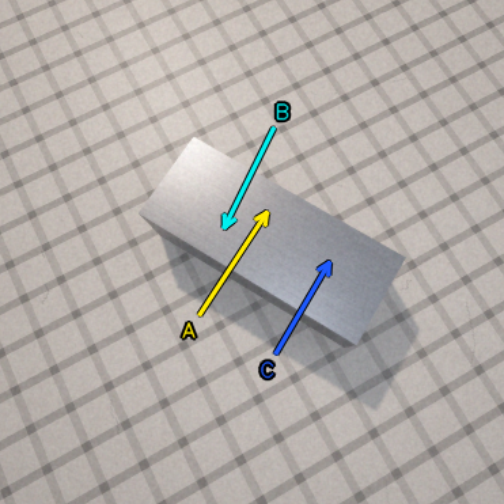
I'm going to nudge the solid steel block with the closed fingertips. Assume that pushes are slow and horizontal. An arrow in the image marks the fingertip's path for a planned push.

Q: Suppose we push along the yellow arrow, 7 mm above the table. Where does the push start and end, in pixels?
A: From (199, 314) to (266, 212)

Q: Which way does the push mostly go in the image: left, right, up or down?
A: up

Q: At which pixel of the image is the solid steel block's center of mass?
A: (271, 245)

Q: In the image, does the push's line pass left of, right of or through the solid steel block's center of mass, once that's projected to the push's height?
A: Left of it

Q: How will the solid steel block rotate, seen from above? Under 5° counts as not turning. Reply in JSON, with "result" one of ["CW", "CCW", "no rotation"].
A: {"result": "CW"}
